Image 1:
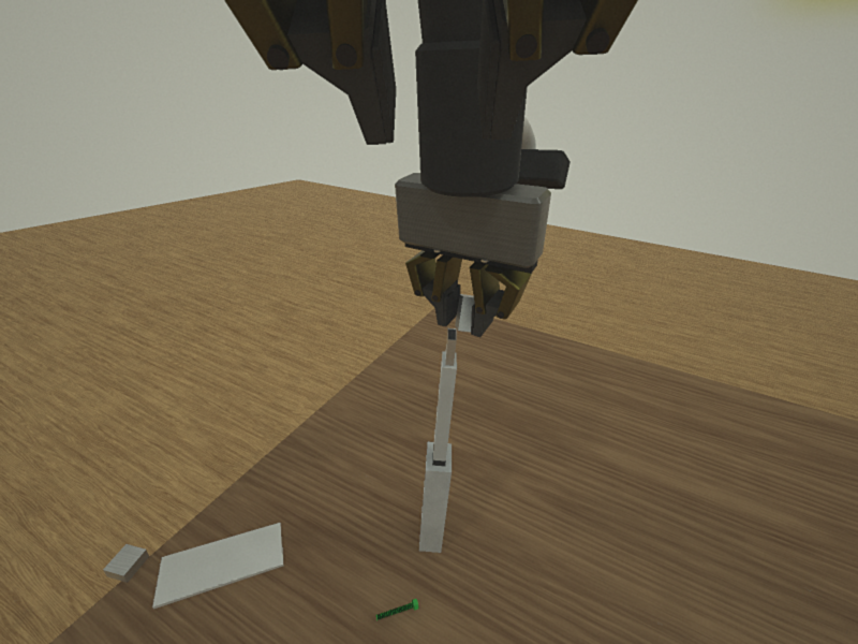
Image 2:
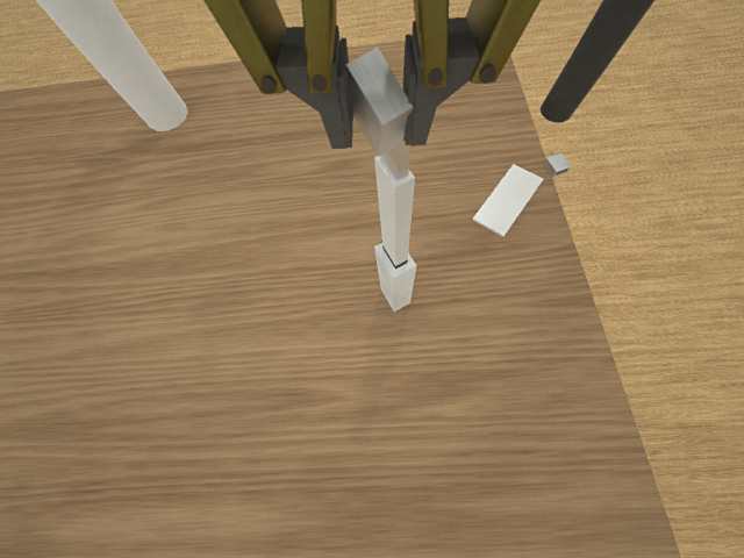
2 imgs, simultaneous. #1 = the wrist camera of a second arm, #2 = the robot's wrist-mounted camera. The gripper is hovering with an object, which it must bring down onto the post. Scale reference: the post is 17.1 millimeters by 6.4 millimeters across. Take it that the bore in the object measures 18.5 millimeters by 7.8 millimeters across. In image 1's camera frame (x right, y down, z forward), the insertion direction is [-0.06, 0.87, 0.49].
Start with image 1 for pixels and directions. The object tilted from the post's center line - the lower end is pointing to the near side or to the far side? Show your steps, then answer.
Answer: Lower end at [464, 329]
20 mm back along its center line: [468, 303]
If it were straight, that would be at [466, 305]
The difference has a component of 4.4 px to the far side
At about 0.61 px/mm, that's 4.4 / 0.61 = 7.2 mm
Its top leans asin(7.2 / 20) = 21° that way, so its lower end points to the near side
Answer: near side

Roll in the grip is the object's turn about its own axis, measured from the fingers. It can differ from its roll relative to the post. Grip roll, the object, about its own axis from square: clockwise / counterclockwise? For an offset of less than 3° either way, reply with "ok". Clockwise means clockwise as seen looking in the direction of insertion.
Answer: counterclockwise

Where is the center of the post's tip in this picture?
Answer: [452, 334]

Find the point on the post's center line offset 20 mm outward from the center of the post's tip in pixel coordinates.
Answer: [454, 310]

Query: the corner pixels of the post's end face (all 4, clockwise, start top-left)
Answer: [447, 328], [456, 328], [456, 340], [447, 339]

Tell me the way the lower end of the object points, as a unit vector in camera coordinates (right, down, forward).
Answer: [-0.14, 0.98, 0.14]

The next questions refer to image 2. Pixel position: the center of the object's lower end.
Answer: [375, 126]

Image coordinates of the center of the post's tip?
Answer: [393, 128]

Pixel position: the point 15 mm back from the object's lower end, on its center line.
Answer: [377, 104]

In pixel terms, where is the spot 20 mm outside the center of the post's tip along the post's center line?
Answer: [393, 82]

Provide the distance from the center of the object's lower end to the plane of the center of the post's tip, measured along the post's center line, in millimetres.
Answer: 4.9

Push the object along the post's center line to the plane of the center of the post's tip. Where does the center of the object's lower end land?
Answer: [376, 136]

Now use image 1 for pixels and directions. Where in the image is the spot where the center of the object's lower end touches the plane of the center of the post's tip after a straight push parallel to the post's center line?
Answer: [463, 334]
